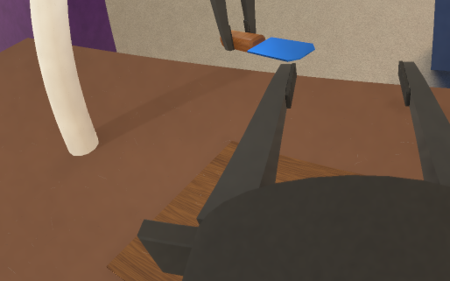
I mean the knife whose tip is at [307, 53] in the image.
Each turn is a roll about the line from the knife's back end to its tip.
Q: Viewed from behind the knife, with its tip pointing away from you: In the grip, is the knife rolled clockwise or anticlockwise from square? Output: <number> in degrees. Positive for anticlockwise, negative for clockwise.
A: -11

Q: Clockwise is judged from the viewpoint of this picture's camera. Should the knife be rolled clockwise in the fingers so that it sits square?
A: yes

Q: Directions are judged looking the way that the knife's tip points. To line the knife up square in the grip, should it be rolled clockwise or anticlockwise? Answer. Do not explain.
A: anticlockwise
